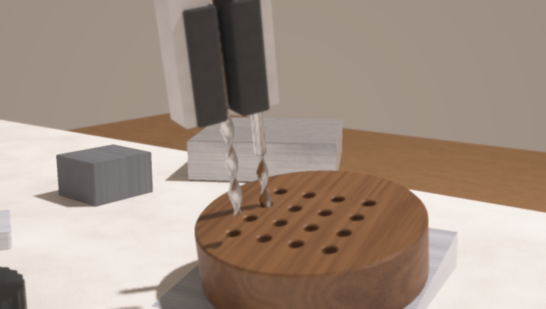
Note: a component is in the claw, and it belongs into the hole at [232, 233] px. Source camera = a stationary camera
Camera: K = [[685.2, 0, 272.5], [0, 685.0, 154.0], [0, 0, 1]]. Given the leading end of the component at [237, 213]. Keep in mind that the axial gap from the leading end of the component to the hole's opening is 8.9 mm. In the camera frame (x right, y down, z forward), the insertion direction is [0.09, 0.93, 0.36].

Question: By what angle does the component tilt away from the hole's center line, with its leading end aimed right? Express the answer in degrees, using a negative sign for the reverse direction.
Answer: 0.3
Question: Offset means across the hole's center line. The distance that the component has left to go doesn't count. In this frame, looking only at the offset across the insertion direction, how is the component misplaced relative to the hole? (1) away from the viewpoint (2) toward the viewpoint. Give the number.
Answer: 2
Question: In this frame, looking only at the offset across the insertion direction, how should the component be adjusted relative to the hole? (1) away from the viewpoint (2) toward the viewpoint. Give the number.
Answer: 1
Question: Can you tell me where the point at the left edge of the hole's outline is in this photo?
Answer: [225, 234]
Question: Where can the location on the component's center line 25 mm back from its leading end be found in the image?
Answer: [227, 134]
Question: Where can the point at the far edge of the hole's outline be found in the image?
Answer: [232, 229]
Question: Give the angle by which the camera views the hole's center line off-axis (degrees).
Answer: 62.9 deg
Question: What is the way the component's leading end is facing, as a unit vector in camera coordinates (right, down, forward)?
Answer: [0.09, 0.94, 0.33]
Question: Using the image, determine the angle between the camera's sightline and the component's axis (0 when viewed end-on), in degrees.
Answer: 66.0 deg
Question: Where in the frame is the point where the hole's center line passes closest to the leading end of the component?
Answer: [229, 207]
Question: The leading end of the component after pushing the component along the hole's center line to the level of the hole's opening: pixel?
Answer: [240, 239]
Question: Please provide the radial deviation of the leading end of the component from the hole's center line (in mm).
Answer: 5.3 mm
